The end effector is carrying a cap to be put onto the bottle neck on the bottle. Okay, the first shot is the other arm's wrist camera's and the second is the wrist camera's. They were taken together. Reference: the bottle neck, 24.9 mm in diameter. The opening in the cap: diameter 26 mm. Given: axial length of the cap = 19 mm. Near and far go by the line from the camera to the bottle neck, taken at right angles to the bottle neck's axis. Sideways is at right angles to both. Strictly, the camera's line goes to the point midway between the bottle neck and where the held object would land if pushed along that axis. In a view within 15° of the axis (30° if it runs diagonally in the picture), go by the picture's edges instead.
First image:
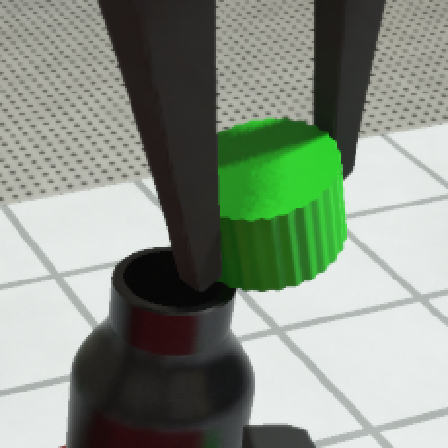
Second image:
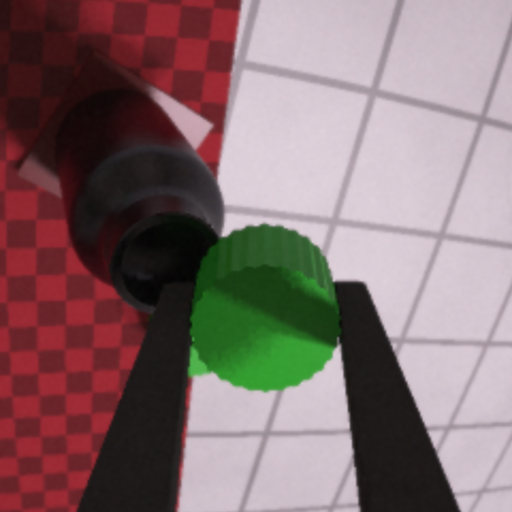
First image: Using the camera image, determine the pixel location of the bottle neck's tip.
[174, 278]
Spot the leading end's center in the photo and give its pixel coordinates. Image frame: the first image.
[270, 239]
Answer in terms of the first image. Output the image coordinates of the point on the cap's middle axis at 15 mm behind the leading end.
[262, 182]
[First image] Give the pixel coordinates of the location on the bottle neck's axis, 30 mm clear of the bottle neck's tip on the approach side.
[190, 140]
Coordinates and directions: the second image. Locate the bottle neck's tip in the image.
[168, 266]
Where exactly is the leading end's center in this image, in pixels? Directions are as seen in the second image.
[264, 285]
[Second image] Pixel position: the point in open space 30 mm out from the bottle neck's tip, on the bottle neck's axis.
[203, 343]
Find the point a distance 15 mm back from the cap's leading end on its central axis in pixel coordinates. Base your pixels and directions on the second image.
[265, 322]
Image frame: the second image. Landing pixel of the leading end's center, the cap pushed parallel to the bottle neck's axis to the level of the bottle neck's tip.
[257, 275]
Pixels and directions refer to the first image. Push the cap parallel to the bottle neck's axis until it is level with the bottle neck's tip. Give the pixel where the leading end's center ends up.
[267, 260]
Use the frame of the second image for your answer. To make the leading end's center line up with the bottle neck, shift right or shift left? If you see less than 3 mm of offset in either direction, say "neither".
Left
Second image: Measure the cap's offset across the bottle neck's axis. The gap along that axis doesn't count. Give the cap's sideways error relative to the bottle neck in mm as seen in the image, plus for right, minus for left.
+16 mm
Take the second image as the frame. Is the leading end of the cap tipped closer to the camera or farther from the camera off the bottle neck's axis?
Farther
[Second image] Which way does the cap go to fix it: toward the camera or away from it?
Toward the camera, 13 mm.
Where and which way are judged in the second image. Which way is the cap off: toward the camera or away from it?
Away from the camera, 13 mm.
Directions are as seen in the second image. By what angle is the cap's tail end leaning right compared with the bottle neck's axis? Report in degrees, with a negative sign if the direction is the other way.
-16
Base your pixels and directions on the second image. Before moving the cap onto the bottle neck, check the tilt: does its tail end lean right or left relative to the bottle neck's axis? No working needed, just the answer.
Left
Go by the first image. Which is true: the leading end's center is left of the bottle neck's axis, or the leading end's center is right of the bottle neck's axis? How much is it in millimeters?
Right, 18 mm
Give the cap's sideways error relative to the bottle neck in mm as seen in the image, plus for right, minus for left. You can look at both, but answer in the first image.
+18 mm
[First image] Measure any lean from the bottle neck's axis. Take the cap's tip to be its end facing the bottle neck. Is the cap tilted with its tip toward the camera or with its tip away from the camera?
It's tilted 13° with its tip away from the camera.
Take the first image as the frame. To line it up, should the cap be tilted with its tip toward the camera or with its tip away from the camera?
Tilt it 13° with its tip toward the camera.
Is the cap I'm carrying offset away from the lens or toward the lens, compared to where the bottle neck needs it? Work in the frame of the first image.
It's offset away from the lens.
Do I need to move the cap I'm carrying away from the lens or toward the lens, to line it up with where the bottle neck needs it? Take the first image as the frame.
I need to move it toward the lens.
